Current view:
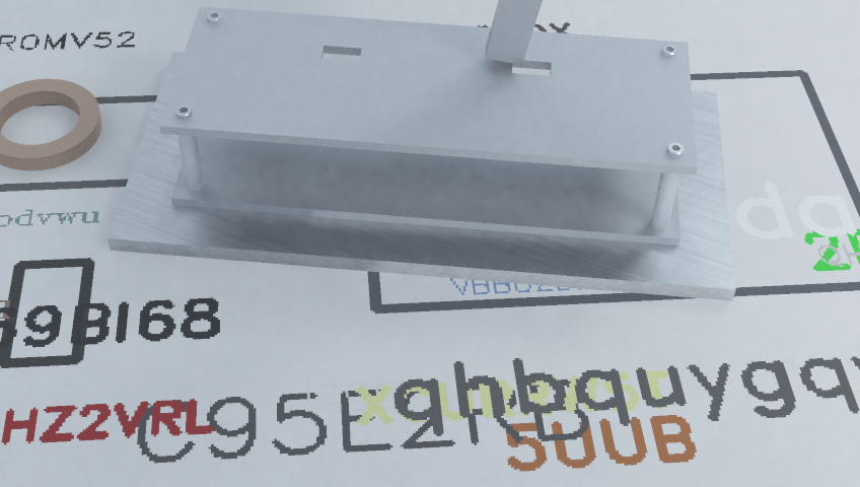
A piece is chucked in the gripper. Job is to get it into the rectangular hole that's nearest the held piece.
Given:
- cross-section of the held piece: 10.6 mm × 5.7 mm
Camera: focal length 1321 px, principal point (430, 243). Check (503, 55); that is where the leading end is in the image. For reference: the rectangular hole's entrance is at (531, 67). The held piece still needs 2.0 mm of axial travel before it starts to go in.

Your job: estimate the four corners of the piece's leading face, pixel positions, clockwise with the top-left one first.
(485, 45), (522, 52), (522, 65), (485, 58)
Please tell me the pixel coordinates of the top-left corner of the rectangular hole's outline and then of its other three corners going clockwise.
(512, 59), (551, 62), (550, 75), (511, 73)
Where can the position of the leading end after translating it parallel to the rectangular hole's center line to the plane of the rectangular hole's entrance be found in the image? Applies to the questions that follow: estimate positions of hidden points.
(503, 60)
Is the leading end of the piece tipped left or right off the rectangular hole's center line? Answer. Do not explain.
Left
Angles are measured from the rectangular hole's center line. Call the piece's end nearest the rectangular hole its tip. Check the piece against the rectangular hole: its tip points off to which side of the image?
Left
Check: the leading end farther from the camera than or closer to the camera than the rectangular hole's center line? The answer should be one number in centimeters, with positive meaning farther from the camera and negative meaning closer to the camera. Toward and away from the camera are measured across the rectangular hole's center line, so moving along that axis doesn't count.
+0.19
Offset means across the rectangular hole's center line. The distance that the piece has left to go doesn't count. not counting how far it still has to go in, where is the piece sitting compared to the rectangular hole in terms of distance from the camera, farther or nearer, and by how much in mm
farther, 1.9 mm
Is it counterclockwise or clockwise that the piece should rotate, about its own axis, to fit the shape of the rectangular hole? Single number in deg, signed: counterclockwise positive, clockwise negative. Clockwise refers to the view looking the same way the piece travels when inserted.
-1
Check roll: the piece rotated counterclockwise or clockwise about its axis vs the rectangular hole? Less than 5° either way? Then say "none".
none
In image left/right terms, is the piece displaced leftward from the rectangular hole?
Yes
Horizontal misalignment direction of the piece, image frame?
left
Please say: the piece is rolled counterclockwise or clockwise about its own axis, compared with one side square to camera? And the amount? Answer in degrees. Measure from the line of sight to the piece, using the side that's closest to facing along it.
9° counterclockwise
